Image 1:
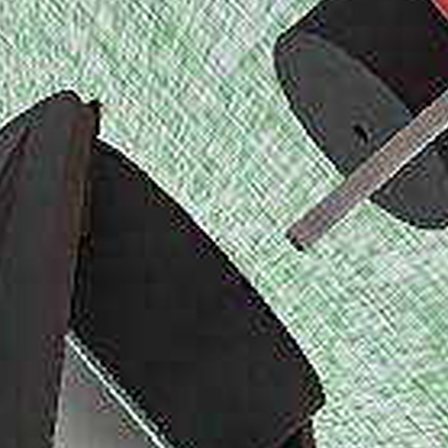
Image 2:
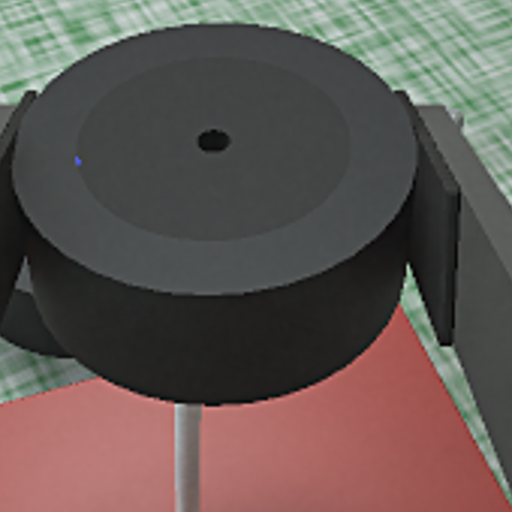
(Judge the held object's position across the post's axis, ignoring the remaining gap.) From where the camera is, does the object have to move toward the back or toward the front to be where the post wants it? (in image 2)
front
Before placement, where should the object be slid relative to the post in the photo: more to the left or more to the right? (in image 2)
It should be slid more to the left.
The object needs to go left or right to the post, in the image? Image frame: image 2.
Left
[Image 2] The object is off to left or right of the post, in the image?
Right
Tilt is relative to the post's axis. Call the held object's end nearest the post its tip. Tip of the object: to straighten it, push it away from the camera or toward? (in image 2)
Away
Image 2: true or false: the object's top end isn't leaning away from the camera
false
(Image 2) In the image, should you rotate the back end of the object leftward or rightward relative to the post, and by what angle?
Rightward, 3°
